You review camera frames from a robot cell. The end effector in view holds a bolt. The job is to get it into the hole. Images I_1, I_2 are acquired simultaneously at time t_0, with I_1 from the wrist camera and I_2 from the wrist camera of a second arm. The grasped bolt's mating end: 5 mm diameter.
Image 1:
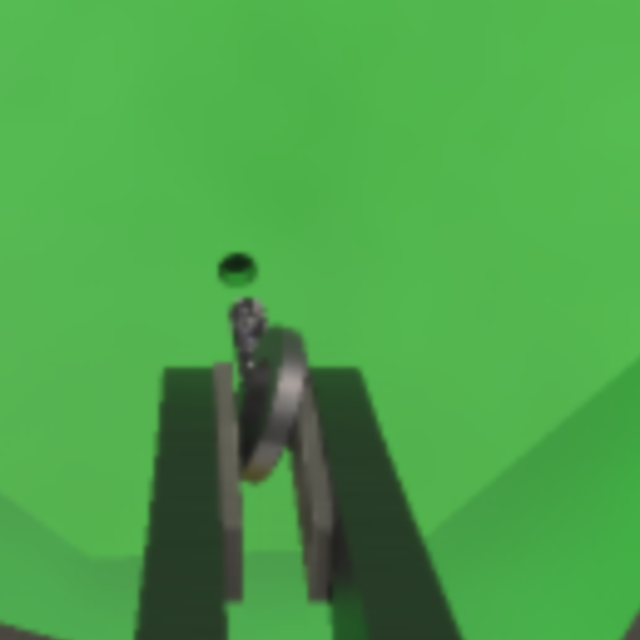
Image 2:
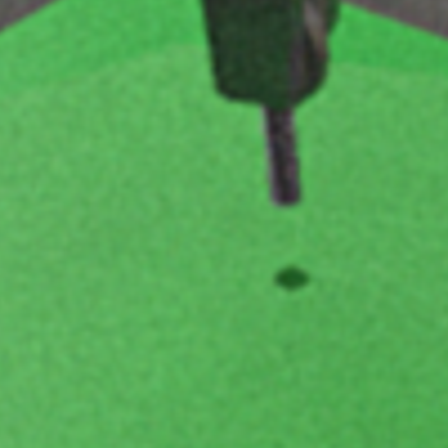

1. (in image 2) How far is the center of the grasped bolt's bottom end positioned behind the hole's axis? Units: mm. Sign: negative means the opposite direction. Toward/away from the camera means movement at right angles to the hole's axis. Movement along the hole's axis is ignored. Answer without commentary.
+1
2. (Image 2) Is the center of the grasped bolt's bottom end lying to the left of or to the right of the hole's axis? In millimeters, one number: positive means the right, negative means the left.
0
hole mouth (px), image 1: (237, 270)
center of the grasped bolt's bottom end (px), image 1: (246, 312)
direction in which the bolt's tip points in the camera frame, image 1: [-0.04, -0.32, 0.95]
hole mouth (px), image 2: (291, 278)
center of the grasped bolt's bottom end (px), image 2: (286, 200)
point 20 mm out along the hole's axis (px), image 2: (287, 166)
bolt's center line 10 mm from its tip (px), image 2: (280, 139)
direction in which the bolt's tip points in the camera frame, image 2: [0.05, 0.78, 0.62]
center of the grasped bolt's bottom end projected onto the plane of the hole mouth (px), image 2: (289, 275)
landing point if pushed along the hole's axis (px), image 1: (242, 266)
